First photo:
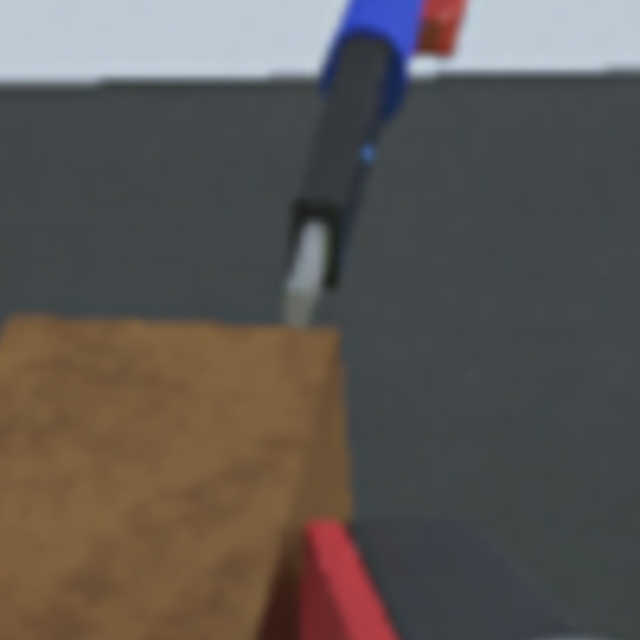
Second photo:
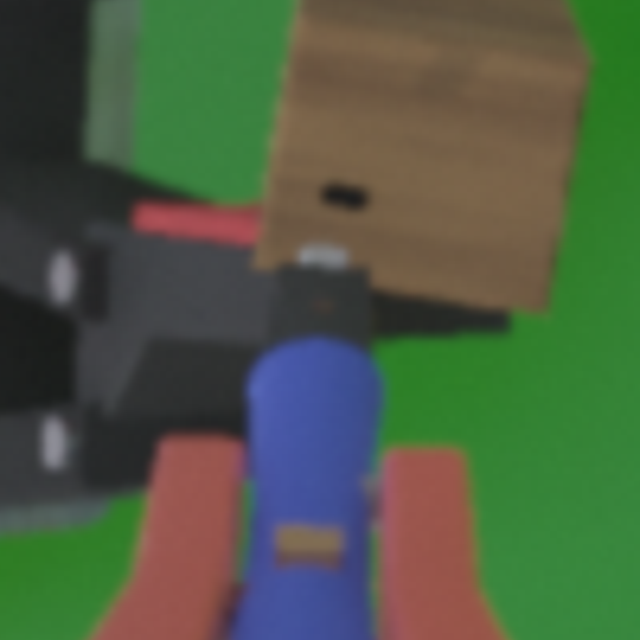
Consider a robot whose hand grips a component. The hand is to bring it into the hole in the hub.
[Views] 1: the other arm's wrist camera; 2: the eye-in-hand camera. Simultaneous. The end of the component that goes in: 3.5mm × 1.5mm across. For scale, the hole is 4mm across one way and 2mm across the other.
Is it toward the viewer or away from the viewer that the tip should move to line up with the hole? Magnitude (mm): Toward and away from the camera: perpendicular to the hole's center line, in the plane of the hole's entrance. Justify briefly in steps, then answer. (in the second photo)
The second photo: tip at (325, 256), hole at (345, 196)
The first photo: tip at (296, 309), hole at (236, 397)
Let g be the gap along the axis, d the offset away from the second photo's camera, and s the offset to the right in the second photo
s ≈ -1.3 mm
In the second photo it looks 4.4 mm out along the axis: 0.29 g + 0.96 d + 0.01 s = 4.4
In the first photo it looks 6.4 mm out along the axis: 0.67 g + 0.14 d - 0.73 s = 6.4
Solving: g = 7.7 mm, d = 2.3 mm
=> toward, 2.3 mm
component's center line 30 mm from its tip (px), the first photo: (372, 50)
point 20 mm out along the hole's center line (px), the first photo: (295, 205)
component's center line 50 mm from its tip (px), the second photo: (308, 559)
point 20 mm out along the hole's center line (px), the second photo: (342, 281)
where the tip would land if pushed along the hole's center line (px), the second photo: (326, 225)
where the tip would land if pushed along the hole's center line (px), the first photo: (274, 386)
